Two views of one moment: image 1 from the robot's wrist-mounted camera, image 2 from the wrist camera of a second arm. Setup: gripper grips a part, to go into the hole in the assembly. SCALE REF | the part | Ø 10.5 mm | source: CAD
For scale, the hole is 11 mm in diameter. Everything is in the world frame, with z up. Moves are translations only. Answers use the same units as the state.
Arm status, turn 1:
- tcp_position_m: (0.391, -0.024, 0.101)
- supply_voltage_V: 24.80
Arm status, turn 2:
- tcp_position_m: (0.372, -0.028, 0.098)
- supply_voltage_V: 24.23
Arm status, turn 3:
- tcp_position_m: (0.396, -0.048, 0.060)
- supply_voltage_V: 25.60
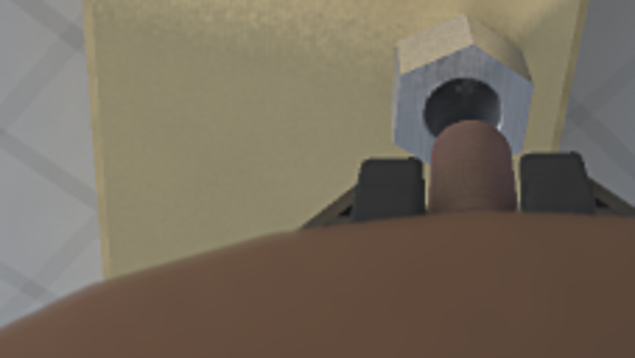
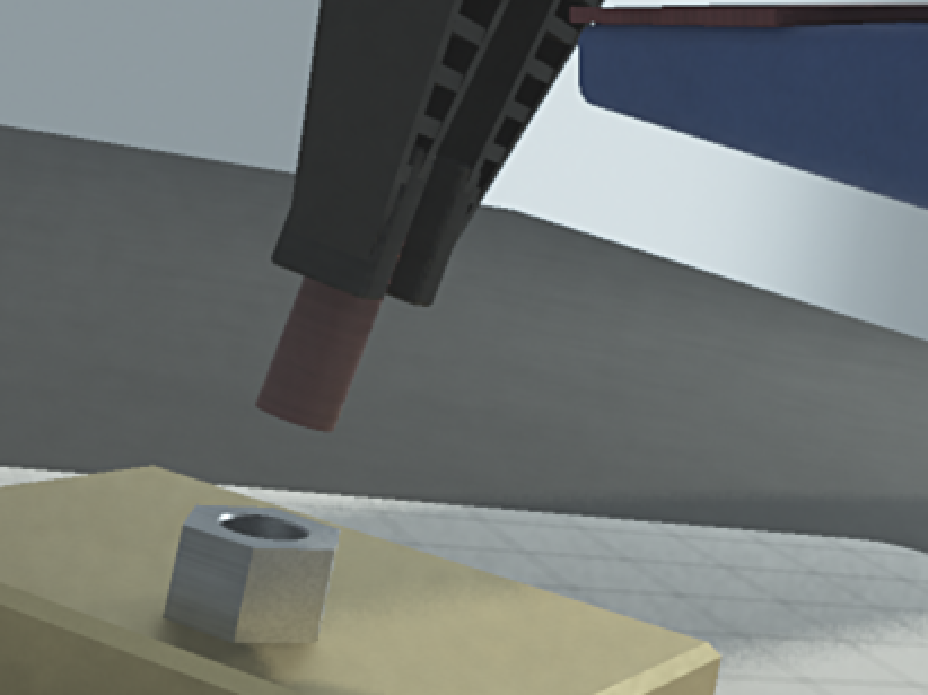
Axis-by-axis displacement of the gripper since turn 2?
(0.024, -0.020, -0.038)

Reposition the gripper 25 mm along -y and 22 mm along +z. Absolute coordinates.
(0.396, -0.073, 0.082)

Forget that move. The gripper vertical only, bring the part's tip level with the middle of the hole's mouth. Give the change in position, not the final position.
(0.000, 0.000, -0.014)
